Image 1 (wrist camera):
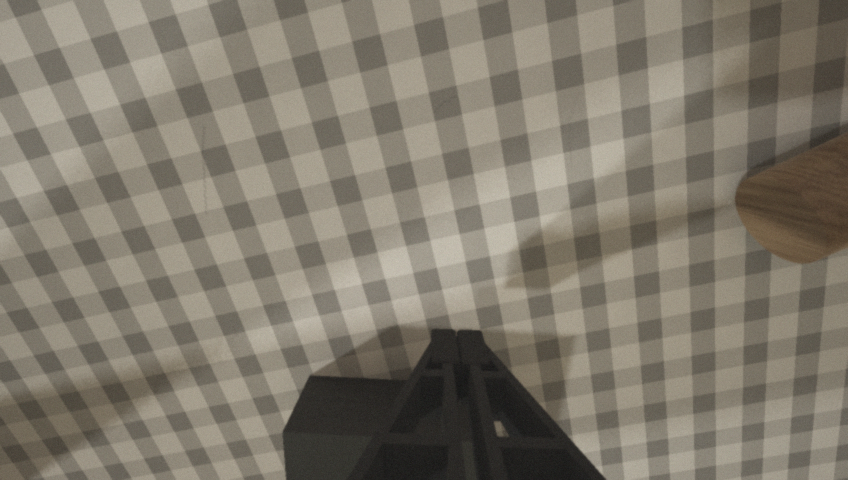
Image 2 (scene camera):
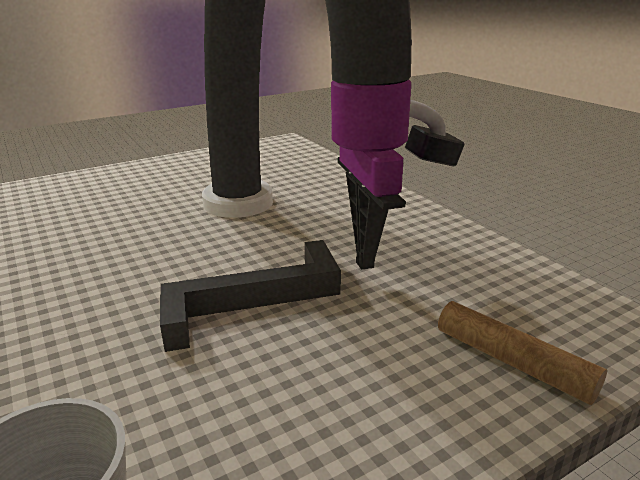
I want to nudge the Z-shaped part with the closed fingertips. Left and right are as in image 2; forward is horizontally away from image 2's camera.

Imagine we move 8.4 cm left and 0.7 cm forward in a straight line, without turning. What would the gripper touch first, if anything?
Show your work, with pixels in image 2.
Path of the gripper's tip: [365, 265] to [277, 262]
Height above the table: 2.1 cm to 2.1 cm
After 2.2 cm, a finger hits the Z-shaped part at [333, 256].
Answer: The Z-shaped part
